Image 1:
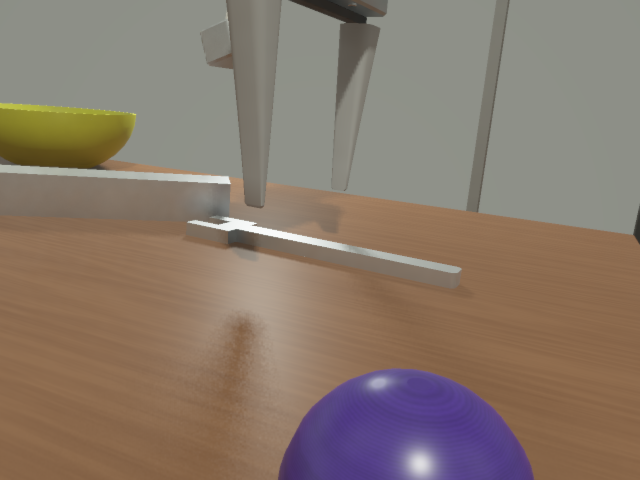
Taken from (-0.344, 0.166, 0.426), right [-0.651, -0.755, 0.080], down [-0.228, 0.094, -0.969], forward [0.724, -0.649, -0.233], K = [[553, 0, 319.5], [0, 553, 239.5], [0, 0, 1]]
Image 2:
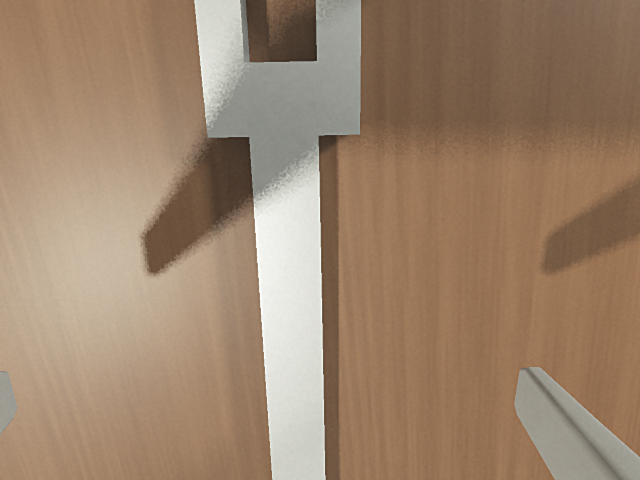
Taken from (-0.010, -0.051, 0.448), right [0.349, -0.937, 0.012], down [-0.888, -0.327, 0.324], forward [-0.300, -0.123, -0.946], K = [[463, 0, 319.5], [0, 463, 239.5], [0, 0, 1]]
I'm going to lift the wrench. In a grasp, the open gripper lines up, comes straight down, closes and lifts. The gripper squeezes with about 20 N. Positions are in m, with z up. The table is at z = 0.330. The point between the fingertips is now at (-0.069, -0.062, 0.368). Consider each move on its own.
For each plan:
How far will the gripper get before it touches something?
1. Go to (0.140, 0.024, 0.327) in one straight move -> About 0.092 m
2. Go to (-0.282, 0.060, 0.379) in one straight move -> All the way
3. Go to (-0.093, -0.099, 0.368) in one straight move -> All the way
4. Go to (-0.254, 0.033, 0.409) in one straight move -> All the way
